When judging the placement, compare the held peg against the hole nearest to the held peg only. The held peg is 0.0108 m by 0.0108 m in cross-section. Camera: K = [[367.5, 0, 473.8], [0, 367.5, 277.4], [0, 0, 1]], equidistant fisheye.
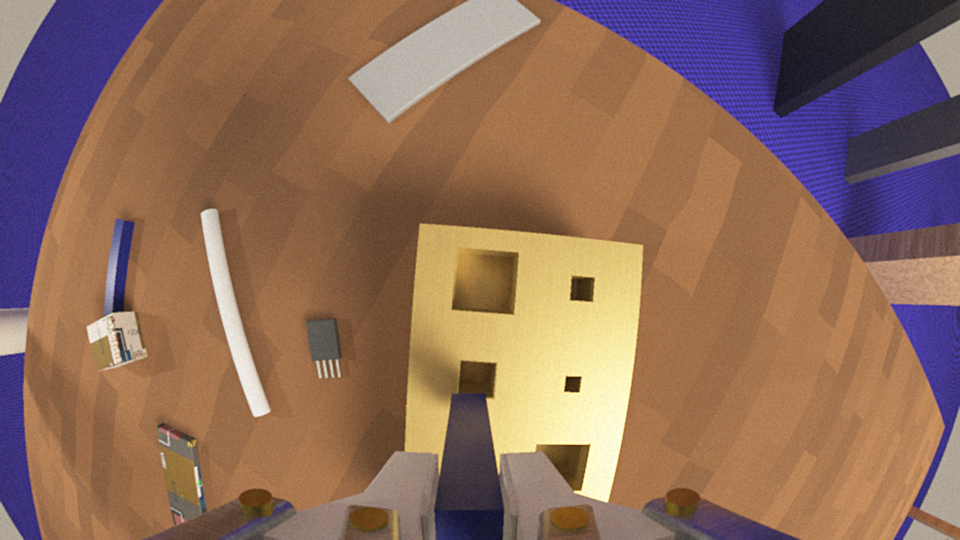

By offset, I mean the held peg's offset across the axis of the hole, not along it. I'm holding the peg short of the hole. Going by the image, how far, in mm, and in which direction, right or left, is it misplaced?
3.2 mm, left
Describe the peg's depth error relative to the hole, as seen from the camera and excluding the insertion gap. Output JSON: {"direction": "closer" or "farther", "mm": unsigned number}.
{"direction": "farther", "mm": 8.2}
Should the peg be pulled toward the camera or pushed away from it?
pulled
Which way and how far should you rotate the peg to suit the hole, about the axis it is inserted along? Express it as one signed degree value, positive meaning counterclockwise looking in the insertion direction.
-5°
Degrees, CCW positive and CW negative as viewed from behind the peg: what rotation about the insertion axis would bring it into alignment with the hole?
-5°
